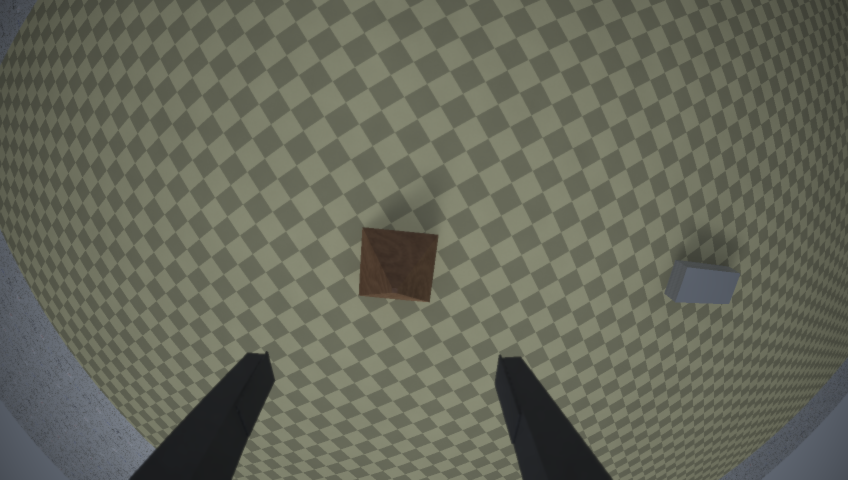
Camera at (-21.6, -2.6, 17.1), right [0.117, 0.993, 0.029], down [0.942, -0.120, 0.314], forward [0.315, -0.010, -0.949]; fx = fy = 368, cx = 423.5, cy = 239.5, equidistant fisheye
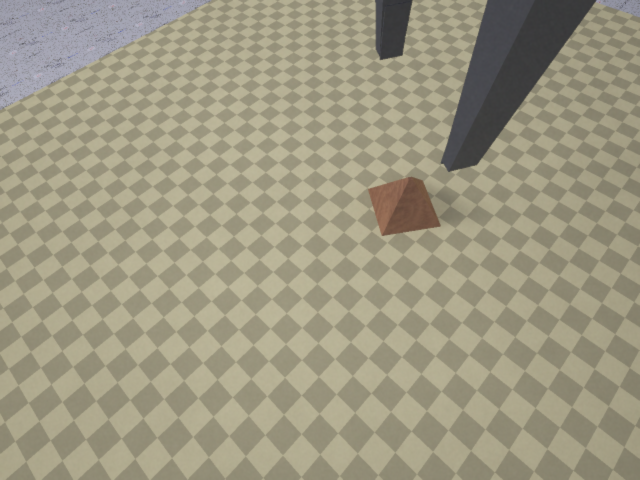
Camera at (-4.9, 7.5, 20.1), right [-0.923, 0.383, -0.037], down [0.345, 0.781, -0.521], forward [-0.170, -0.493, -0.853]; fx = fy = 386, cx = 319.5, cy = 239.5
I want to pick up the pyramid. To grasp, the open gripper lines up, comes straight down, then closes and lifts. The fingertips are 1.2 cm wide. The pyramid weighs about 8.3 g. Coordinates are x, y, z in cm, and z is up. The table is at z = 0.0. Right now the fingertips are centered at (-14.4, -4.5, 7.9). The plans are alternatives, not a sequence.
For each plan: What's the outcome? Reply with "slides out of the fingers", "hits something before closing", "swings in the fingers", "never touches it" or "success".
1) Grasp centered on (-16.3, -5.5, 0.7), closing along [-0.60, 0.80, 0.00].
slides out of the fingers
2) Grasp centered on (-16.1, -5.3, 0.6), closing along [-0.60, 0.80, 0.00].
slides out of the fingers
